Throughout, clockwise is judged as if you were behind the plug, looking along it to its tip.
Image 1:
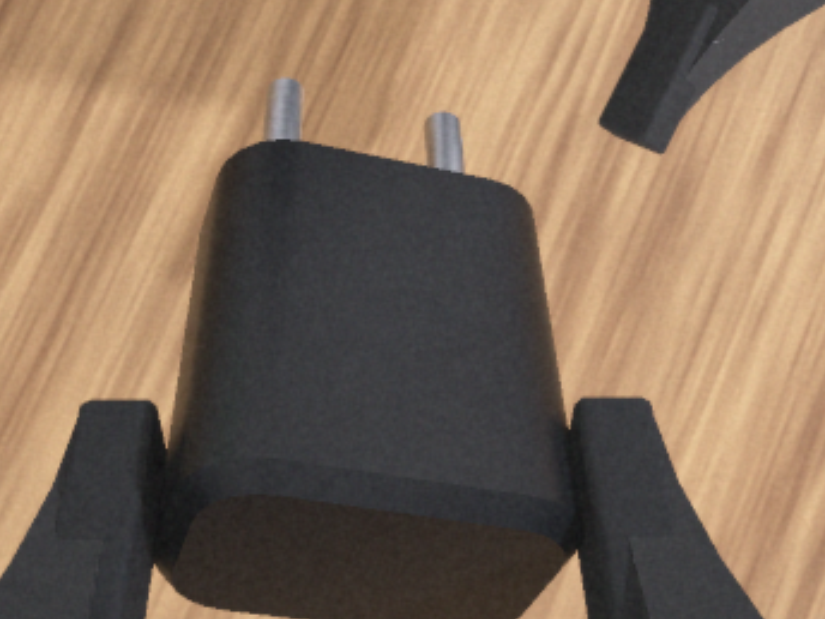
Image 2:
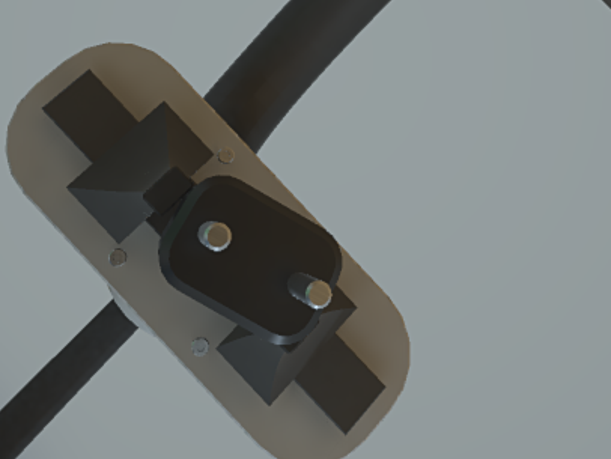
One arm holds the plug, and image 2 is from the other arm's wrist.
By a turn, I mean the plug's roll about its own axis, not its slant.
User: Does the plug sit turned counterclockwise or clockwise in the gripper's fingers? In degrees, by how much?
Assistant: 16 degrees clockwise
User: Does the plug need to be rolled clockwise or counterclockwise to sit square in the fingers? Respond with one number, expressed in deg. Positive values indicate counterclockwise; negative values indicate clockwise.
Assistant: 16
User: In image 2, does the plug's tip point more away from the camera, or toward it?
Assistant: toward
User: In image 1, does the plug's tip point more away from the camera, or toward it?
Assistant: away
